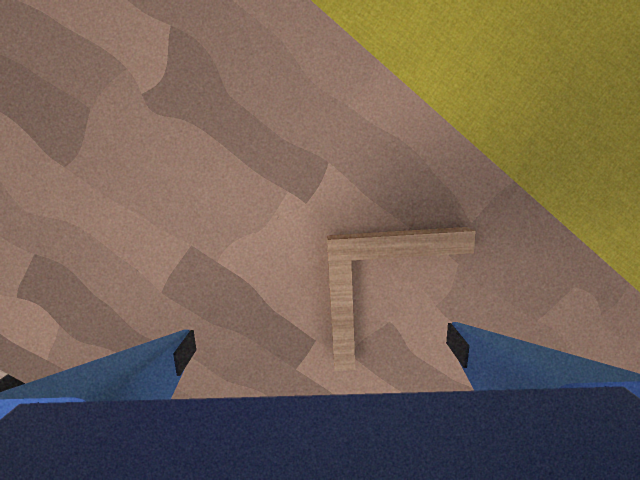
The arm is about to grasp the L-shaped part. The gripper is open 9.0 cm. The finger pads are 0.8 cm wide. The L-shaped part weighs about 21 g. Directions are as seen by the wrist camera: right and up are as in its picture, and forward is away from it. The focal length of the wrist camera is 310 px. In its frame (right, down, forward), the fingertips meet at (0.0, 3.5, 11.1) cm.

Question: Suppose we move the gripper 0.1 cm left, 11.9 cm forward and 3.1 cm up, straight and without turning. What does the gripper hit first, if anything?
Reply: The L-shaped part
